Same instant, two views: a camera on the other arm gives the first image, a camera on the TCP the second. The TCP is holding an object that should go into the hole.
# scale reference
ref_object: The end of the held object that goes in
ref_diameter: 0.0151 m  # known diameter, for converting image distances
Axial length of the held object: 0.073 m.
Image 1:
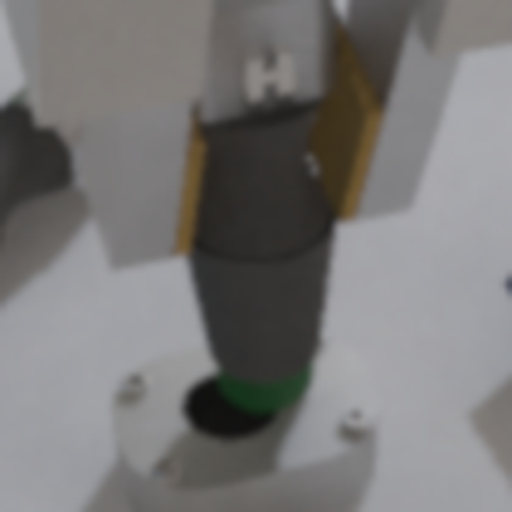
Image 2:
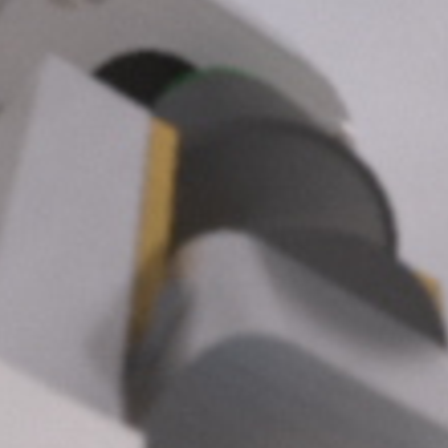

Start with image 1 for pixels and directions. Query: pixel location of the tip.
[265, 378]
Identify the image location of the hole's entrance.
[230, 404]
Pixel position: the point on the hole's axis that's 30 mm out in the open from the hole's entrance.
[220, 258]
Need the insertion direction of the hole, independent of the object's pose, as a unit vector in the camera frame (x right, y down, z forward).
[0.08, 0.80, 0.60]
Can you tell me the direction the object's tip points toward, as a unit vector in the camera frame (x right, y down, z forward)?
[0.09, 0.78, 0.62]
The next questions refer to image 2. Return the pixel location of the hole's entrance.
[147, 120]
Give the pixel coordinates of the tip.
[217, 135]
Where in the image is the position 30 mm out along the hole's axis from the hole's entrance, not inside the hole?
[168, 210]
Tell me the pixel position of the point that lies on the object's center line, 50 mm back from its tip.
[276, 328]
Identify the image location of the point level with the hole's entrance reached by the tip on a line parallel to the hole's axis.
[216, 133]
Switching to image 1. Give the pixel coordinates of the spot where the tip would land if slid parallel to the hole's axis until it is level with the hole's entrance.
[266, 382]
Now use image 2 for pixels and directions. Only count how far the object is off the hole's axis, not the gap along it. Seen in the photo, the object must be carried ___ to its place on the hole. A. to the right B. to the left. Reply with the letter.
B
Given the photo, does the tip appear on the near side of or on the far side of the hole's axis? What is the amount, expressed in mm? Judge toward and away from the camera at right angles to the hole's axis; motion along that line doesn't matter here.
far side, 3.5 mm
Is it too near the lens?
No
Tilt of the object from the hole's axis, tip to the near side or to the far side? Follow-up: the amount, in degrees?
0 degrees
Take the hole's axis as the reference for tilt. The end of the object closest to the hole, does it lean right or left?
It leans right.
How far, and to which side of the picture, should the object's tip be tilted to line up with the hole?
2° to the left
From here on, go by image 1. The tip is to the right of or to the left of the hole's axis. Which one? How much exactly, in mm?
right, 5.7 mm
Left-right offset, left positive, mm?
-5.7 mm
